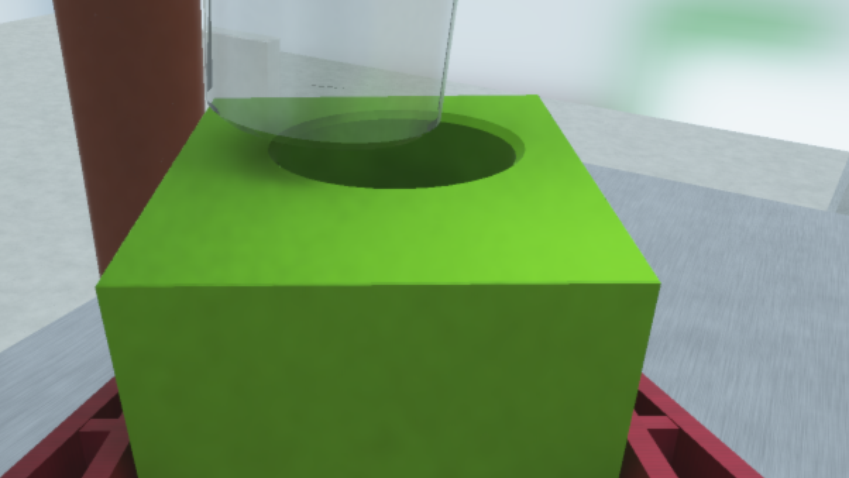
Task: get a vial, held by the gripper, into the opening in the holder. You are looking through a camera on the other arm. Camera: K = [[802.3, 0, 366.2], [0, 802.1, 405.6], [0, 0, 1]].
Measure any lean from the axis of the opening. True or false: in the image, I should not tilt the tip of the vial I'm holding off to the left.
True
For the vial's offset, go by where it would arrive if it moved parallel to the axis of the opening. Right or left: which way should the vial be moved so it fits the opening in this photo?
right
